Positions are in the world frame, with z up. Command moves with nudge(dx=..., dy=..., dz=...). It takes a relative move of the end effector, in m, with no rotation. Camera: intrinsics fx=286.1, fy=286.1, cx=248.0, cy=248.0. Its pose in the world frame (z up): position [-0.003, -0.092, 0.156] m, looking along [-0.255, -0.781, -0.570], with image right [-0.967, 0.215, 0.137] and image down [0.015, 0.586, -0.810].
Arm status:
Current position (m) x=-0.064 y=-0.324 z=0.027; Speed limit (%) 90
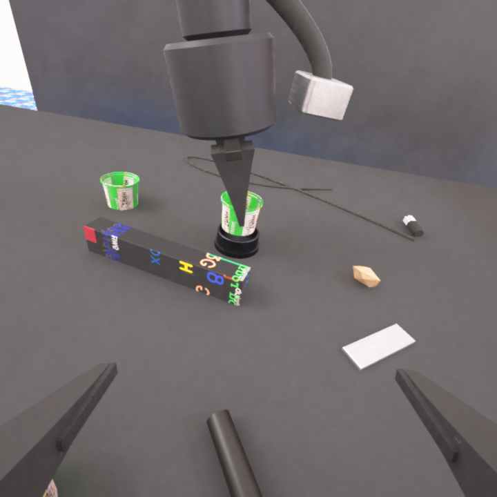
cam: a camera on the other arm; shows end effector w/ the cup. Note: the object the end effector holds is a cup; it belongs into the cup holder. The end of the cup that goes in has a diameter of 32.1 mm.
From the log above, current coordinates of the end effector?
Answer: x=-0.064 y=-0.324 z=0.027
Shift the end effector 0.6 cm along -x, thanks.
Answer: nudge(dx=-0.006, dy=0.000, dz=0.000)
